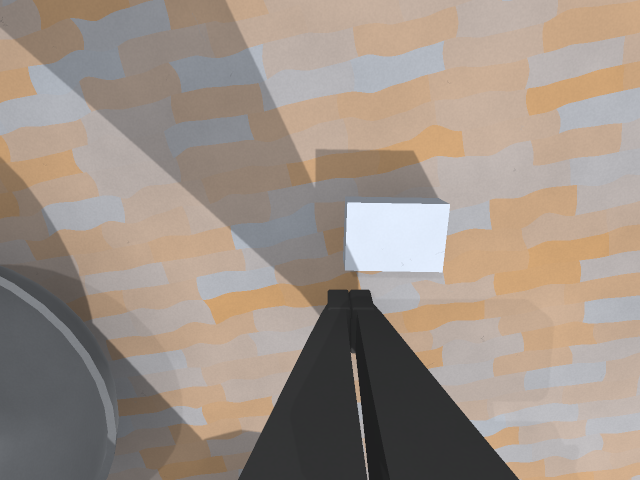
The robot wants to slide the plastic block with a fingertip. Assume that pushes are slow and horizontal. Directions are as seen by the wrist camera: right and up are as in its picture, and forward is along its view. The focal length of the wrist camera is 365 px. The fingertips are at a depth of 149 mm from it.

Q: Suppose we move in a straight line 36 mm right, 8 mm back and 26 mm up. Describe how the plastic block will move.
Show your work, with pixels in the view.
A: The push goes from (348, 311) to (443, 248).
In the view, it goes mostly right.
The center of mass is at (392, 233).
The push's line passes below the center of mass.
Pushing right, below the center of mass, turns it counterclockwise.
Answer: It slides, and turns counterclockwise by about 25° (seen from above).

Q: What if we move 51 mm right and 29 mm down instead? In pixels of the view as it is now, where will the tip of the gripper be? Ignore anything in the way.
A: (474, 382)

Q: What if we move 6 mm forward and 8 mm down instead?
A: (347, 326)
